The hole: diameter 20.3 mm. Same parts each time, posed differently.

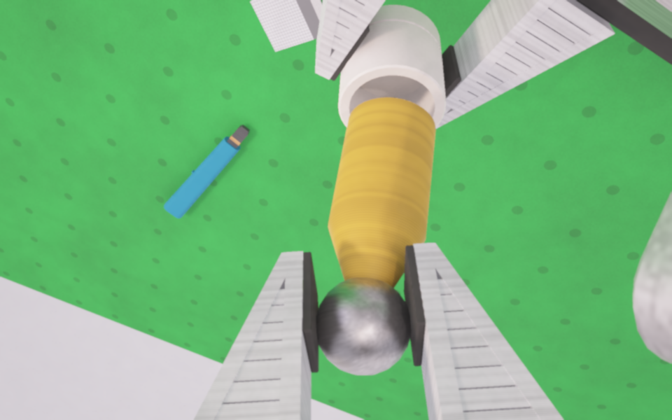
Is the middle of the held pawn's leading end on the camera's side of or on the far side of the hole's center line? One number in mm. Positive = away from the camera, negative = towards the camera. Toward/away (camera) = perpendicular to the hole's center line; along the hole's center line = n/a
-2.7
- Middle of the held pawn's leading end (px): [391, 125]
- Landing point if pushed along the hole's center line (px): [391, 100]

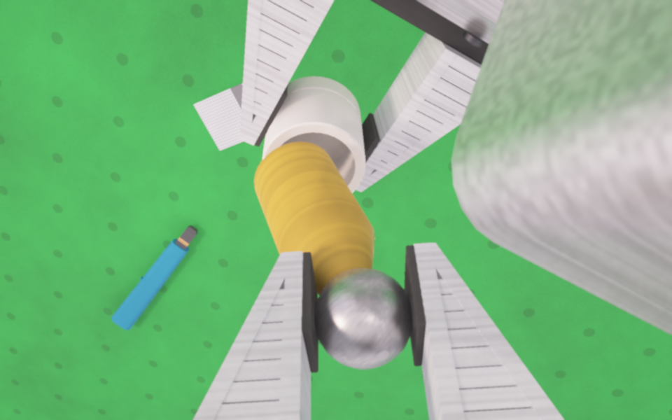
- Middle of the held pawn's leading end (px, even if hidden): [294, 176]
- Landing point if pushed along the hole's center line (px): [294, 167]

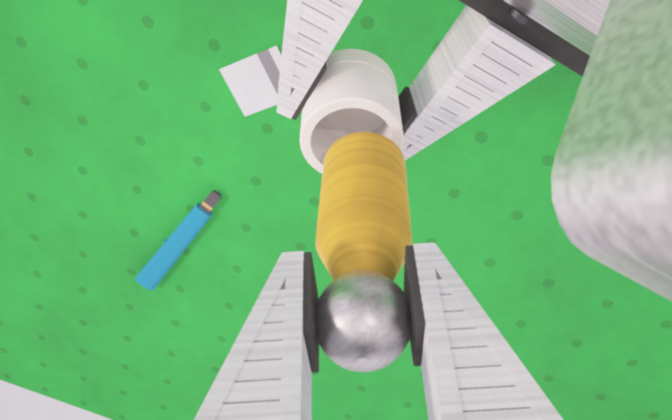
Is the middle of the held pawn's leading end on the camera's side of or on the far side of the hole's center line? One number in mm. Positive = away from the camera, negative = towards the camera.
2.5
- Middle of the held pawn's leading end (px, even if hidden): [364, 165]
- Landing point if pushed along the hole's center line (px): [363, 150]

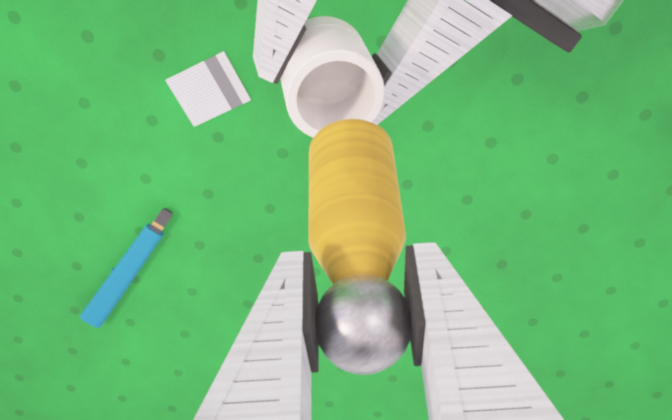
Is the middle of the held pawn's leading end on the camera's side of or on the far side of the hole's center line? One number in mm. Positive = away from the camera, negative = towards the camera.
4.7
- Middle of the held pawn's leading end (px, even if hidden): [350, 150]
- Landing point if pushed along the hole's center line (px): [338, 114]

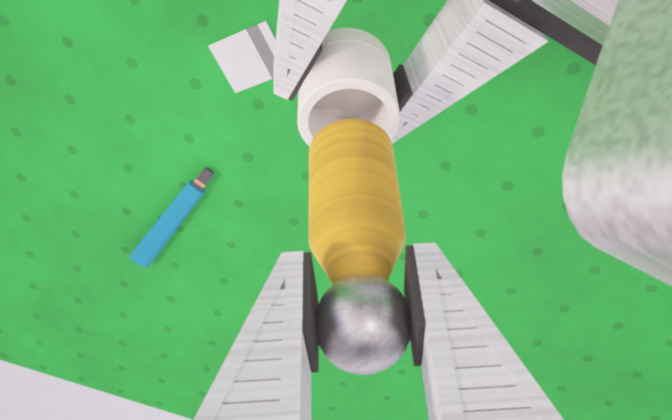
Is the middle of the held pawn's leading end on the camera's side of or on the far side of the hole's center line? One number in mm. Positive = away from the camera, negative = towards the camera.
0.0
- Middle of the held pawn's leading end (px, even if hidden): [350, 150]
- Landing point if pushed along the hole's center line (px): [348, 122]

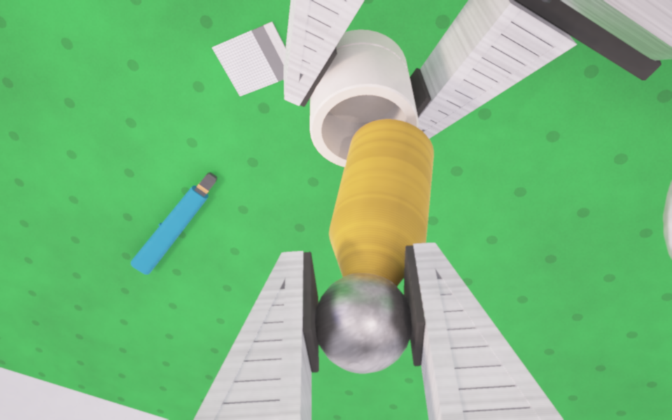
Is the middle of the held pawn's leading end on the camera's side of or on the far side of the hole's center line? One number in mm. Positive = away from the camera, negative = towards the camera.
4.5
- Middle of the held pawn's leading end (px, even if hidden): [391, 151]
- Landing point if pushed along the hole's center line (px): [390, 141]

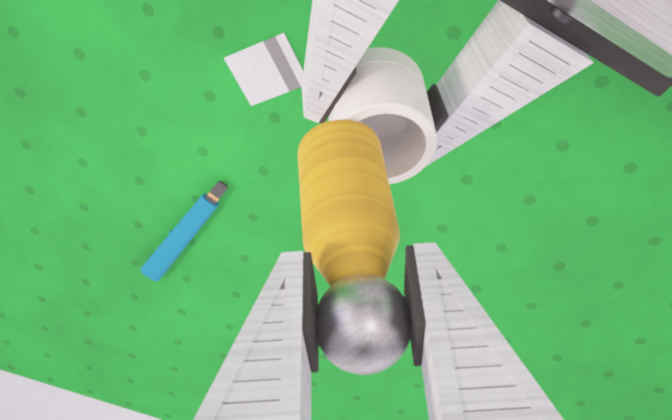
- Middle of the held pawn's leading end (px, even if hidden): [339, 151]
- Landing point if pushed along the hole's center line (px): [339, 149]

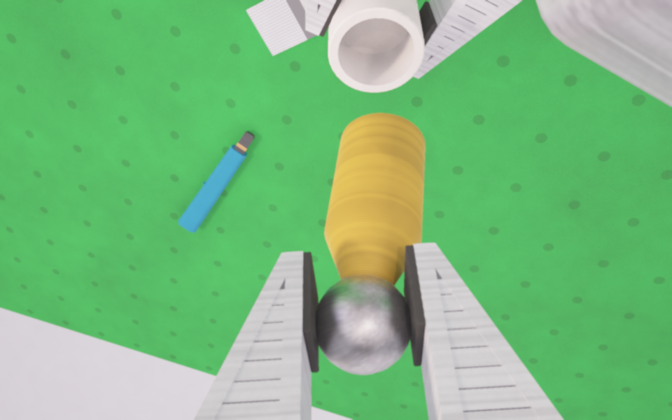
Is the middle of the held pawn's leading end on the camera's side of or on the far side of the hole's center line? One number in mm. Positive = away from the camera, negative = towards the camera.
4.8
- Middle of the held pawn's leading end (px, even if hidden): [382, 144]
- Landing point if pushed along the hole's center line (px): [377, 68]
